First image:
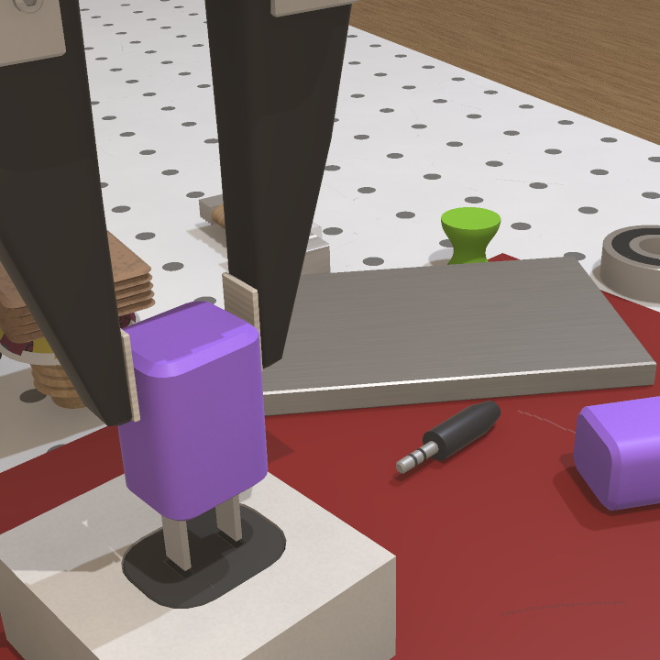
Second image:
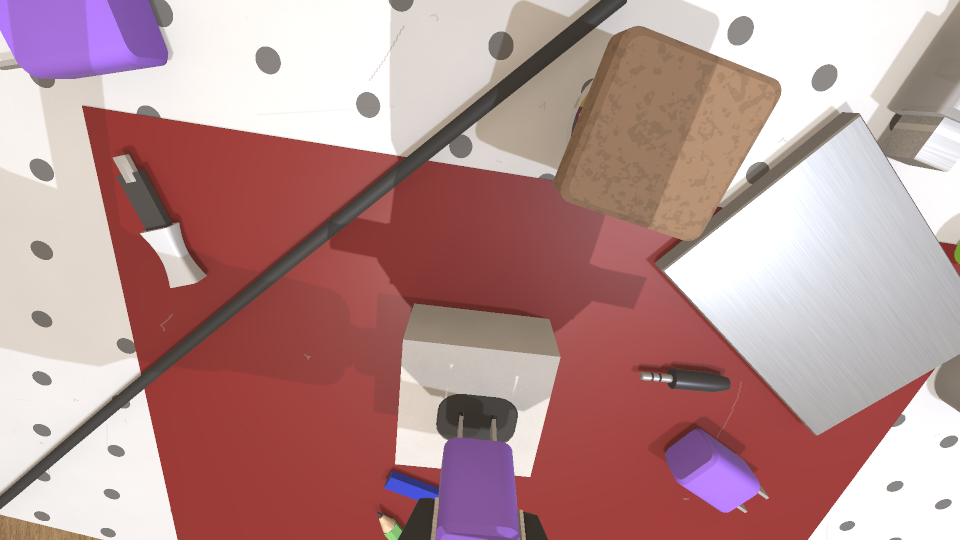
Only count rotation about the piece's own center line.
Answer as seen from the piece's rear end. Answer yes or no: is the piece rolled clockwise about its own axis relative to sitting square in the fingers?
no

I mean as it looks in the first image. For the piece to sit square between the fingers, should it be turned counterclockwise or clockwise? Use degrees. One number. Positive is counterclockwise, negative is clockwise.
-4.9
